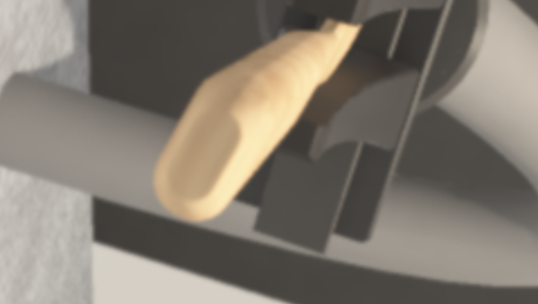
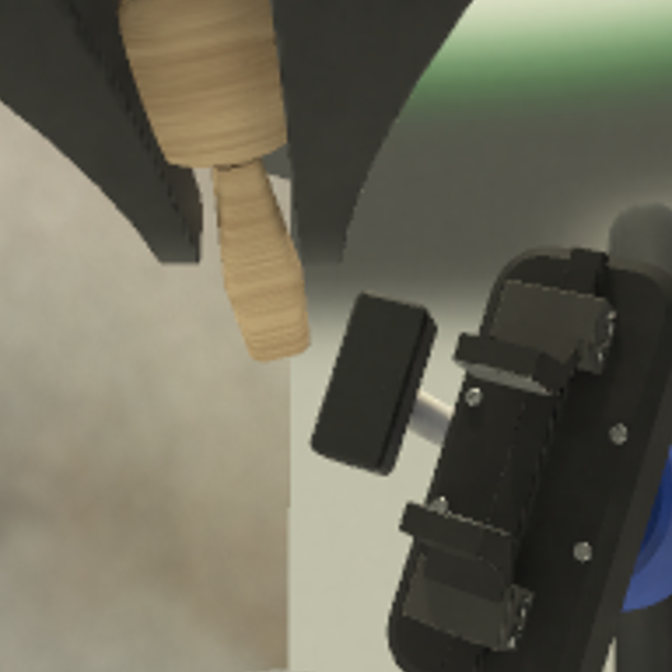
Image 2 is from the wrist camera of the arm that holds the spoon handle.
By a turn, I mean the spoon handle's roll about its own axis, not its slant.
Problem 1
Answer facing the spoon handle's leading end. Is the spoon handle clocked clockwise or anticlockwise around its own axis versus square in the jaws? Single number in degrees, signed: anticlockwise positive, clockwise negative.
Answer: -13

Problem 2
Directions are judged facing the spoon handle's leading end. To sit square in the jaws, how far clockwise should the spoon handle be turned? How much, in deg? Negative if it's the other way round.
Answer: -13

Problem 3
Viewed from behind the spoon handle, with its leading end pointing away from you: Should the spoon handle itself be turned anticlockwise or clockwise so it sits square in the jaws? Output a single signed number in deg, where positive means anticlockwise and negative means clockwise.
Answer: -13

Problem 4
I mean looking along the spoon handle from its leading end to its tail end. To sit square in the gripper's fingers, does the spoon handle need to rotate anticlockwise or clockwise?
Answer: anticlockwise
